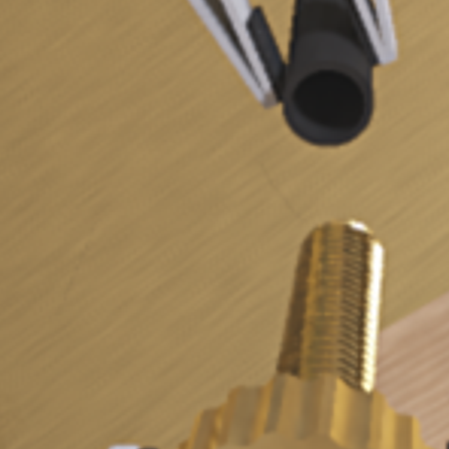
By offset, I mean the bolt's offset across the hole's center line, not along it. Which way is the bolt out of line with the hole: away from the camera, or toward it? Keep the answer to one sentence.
It is out of line away from the camera.

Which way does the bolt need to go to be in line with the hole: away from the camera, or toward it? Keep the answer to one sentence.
It needs to go toward the camera.

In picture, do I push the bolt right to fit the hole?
No

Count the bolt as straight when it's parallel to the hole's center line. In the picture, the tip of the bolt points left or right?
right
